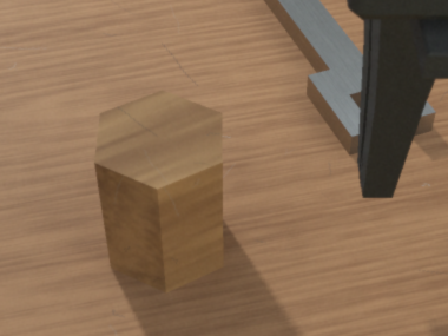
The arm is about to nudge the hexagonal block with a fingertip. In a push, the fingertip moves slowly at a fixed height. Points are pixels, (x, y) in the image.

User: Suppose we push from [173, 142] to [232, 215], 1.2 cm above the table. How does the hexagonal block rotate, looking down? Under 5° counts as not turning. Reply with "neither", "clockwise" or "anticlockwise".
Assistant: clockwise
